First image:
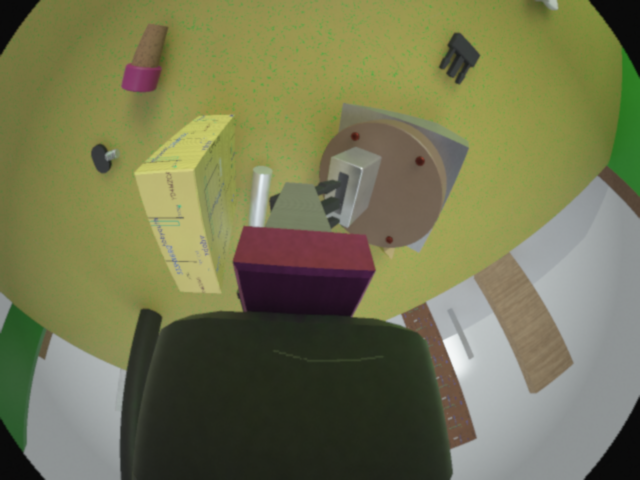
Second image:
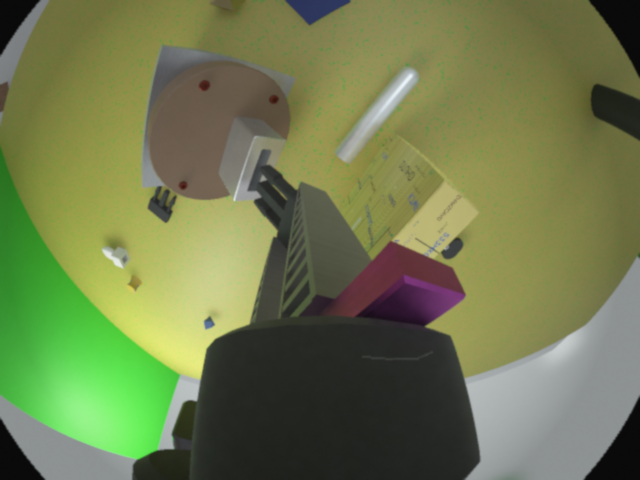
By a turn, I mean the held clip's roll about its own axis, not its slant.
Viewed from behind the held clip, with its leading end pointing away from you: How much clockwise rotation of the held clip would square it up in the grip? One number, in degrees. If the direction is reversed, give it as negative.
12
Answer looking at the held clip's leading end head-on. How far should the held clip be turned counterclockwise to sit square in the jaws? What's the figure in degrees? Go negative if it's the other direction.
12
